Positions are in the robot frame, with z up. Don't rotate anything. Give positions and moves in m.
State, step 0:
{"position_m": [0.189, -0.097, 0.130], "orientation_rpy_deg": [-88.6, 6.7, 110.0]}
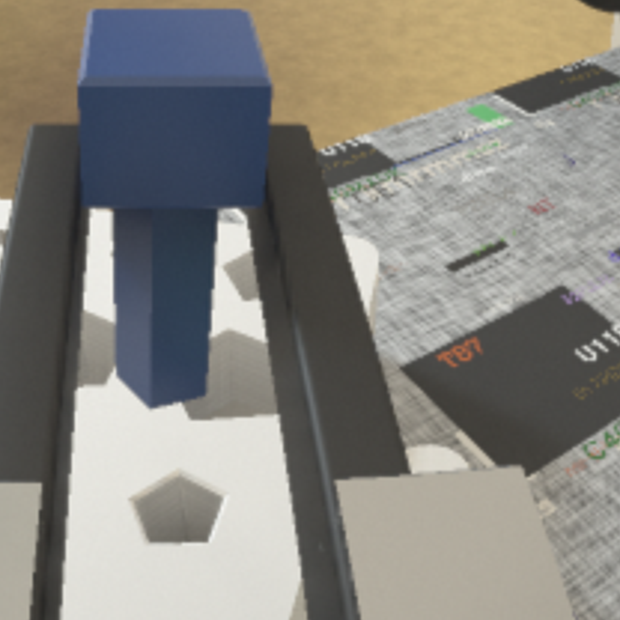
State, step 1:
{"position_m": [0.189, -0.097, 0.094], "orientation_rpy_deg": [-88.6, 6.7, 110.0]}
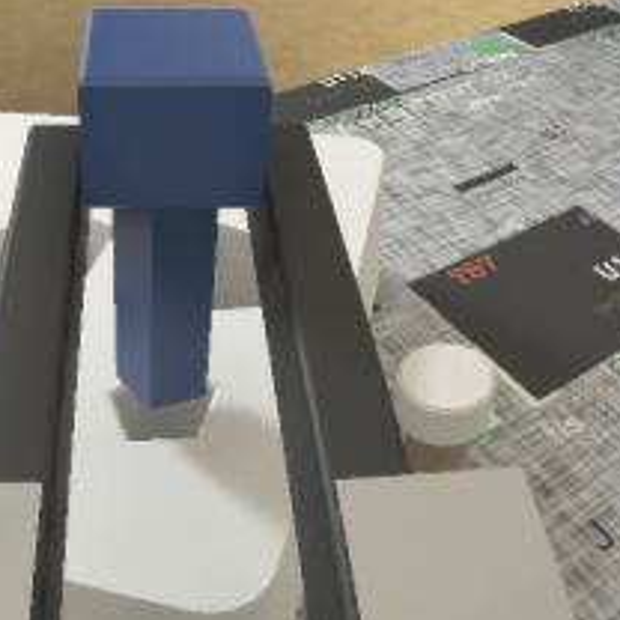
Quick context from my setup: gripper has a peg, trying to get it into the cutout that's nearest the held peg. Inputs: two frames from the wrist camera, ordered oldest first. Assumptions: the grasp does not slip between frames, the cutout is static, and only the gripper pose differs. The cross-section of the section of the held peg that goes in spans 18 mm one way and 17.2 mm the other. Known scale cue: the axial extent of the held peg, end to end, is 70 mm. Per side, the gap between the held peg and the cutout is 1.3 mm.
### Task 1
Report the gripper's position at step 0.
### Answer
[0.189, -0.097, 0.130]

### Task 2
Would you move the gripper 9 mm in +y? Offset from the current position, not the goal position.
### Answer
[0.000, 0.009, 0.000]
